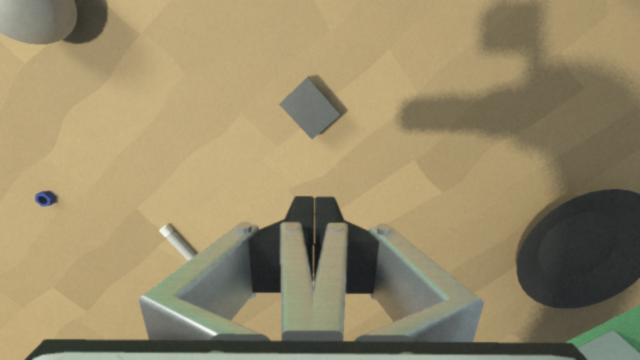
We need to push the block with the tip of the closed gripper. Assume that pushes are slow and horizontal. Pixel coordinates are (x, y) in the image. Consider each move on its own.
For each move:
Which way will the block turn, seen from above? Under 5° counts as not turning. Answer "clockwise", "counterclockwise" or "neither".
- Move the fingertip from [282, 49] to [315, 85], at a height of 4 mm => clockwise
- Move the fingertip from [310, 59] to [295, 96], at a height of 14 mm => counterclockwise
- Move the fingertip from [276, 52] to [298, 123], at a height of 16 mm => counterclockwise
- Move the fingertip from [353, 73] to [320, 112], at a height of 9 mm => clockwise
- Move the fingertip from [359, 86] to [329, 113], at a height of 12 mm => clockwise
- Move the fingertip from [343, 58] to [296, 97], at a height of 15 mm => counterclockwise
